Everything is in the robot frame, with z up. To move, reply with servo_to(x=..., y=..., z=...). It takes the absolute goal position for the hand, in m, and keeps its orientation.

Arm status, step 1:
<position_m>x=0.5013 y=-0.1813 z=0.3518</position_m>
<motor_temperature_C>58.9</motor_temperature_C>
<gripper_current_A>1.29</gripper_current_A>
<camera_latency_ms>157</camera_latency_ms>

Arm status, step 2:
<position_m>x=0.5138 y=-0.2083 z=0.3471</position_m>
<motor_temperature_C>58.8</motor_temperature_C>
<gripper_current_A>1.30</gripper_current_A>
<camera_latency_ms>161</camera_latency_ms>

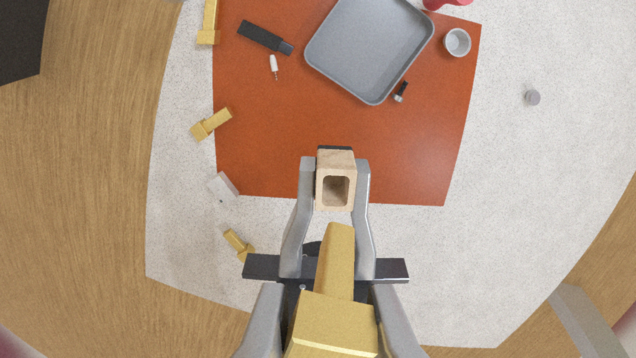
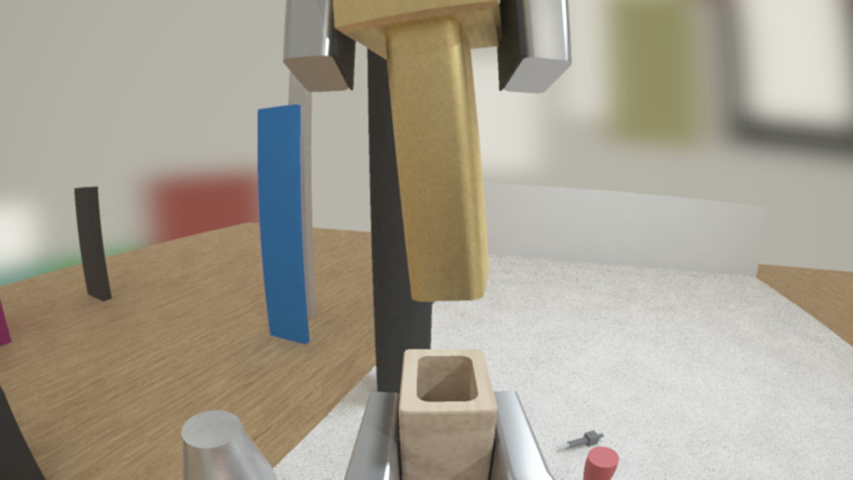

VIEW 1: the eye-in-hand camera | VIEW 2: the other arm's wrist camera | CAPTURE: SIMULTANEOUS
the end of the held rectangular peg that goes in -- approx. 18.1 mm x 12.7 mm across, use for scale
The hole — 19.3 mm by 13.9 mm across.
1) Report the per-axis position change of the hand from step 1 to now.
x=0.0125 y=-0.0270 z=-0.0047
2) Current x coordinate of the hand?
0.5138
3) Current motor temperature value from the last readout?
58.8 C
